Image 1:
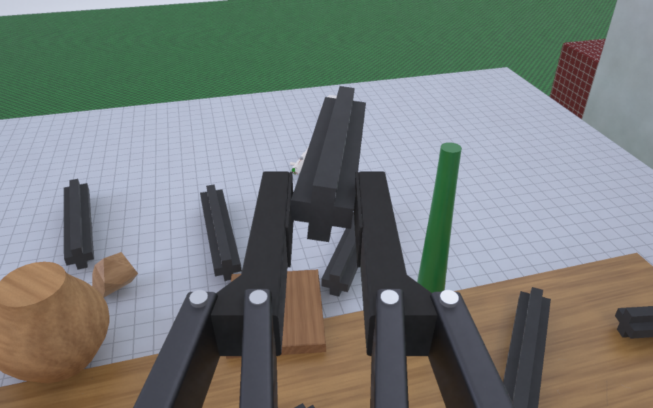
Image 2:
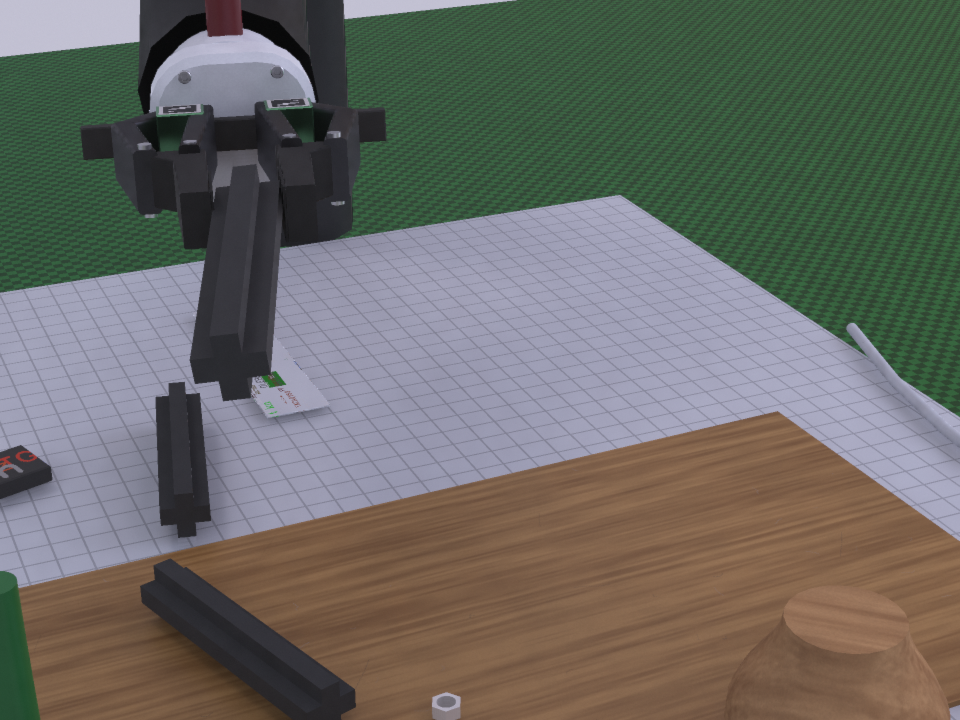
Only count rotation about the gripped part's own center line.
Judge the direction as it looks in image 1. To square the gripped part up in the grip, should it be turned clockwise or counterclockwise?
Counterclockwise
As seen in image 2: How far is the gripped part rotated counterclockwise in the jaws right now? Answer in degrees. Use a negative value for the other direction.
+6
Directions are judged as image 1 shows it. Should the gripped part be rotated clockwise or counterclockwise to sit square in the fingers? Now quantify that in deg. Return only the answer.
6° counterclockwise
